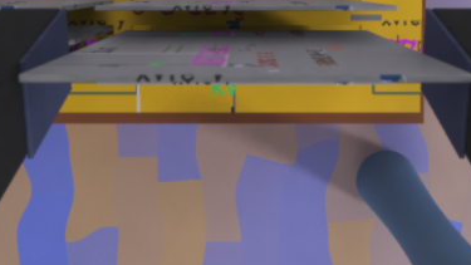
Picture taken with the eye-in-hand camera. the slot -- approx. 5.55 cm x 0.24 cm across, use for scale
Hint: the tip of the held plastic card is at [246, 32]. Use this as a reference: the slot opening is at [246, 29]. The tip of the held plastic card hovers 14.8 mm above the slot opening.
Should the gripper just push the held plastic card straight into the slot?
Yes. It's lined up and straight, so push it straight in.

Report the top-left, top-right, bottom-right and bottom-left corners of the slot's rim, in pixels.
[131, 24], [360, 24], [360, 34], [131, 34]

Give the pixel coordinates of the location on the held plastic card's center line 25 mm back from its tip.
[246, 40]

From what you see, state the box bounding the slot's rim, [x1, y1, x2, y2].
[131, 24, 360, 34]

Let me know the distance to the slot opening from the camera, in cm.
19.7 cm

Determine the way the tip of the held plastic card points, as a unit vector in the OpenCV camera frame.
[0.00, -0.08, 1.00]

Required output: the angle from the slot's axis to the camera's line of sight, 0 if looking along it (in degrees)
3

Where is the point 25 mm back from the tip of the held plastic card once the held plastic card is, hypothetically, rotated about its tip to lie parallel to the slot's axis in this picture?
[246, 39]

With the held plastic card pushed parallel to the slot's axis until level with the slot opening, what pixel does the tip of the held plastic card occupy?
[246, 28]
